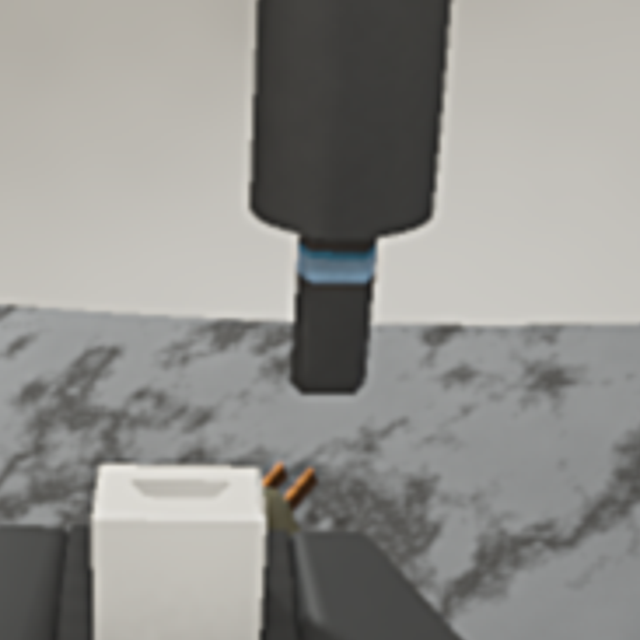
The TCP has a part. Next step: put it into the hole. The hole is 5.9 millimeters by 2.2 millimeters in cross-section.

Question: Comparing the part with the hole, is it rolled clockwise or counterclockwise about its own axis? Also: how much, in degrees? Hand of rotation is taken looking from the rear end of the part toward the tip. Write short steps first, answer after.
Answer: Across its tip, its midline runs from [290, 389] to [365, 390]
Matched to the hole, that would run from [290, 390] to [365, 389]
So it's rolled about 2° clockwise
=> clockwise, 2°

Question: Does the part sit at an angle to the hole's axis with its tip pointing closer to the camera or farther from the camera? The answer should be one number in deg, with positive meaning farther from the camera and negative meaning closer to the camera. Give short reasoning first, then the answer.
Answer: Tip at [327, 390]
20 mm back along its center line: [347, 118]
If it were straight, that would be at [342, 108]
The difference has a component of 8.5 px closer to the camera
At about 3.82 px/mm, that's 8.5 / 3.82 = 2.2 mm
Its rear end leans asin(2.2 / 20) = 6° that way, so its tip points farther from the camera
=> 6

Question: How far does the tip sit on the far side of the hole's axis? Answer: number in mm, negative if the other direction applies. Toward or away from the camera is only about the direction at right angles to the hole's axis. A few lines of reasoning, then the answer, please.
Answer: Tip at [327, 390], hole at [179, 488]
Gap along the axis ≈ 0.8 mm
Pushed straight in, it lands at [327, 400]
Its miss has a component of 93.3 px farther from the camera
Scale that way ≈ 7.29 px/mm
Offset = 93.3 / 7.29 = 12.8 mm
=> 12.8
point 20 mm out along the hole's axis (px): [186, 172]
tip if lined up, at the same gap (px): [180, 477]
